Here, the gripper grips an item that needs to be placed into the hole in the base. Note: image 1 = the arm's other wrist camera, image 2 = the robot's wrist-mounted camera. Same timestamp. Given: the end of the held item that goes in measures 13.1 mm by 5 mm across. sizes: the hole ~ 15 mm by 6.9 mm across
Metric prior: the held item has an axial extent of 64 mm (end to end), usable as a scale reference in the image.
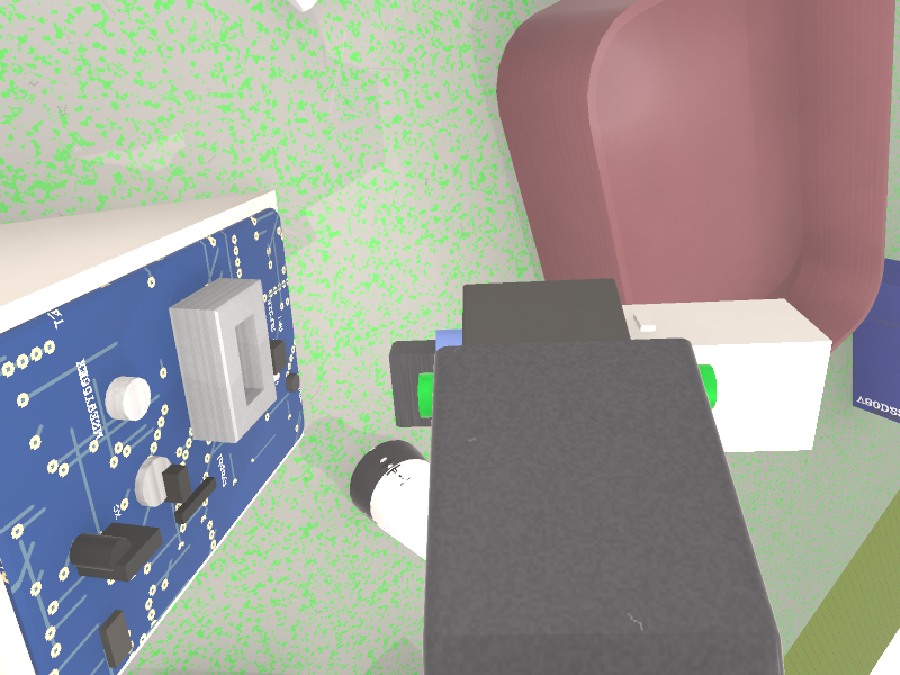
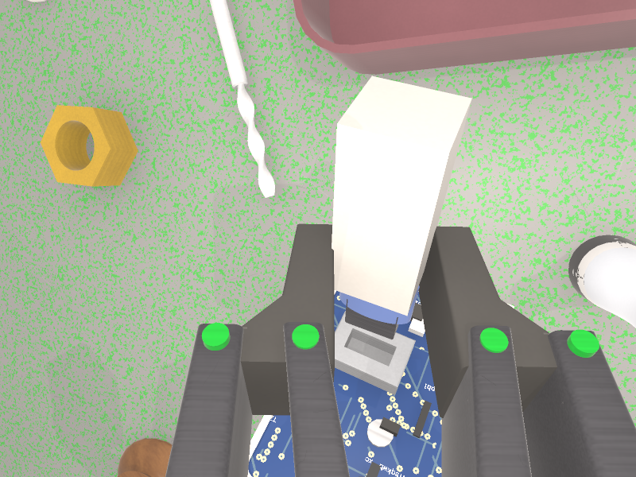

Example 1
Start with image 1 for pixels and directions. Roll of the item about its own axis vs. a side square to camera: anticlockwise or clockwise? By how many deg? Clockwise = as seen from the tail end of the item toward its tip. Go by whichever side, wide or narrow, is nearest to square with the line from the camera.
28° anticlockwise
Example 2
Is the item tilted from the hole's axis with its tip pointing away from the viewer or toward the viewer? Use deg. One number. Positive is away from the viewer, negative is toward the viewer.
-7
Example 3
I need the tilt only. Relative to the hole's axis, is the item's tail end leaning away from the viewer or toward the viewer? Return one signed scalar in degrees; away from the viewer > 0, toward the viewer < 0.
7
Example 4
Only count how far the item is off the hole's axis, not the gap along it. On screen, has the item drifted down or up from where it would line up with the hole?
Down
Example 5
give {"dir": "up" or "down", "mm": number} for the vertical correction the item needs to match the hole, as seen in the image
{"dir": "up", "mm": 3}
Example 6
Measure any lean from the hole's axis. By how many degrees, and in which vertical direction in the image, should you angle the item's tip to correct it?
6° up
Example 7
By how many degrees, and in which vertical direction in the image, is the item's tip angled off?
6° down
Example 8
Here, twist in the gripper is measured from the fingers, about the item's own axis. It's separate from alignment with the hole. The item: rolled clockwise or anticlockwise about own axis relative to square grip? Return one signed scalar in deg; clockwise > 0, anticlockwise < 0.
23
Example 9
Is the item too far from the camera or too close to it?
Too close to the camera, by 4 mm.
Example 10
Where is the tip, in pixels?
[394, 384]
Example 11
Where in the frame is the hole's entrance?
[250, 359]
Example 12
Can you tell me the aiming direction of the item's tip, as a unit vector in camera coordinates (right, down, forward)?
[-1.00, 0.04, 0.06]
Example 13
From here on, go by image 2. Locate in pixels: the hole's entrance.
[370, 346]
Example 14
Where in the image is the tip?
[371, 323]
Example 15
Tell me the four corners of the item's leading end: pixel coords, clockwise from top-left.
[352, 308], [397, 324], [391, 339], [346, 322]
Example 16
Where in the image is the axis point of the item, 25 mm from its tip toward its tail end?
[381, 261]
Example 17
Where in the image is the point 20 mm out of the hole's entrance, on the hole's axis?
[374, 319]
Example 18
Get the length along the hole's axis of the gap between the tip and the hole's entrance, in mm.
28
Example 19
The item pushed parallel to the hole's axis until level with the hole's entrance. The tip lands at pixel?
[365, 360]
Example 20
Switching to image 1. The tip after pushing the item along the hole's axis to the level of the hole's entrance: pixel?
[237, 373]
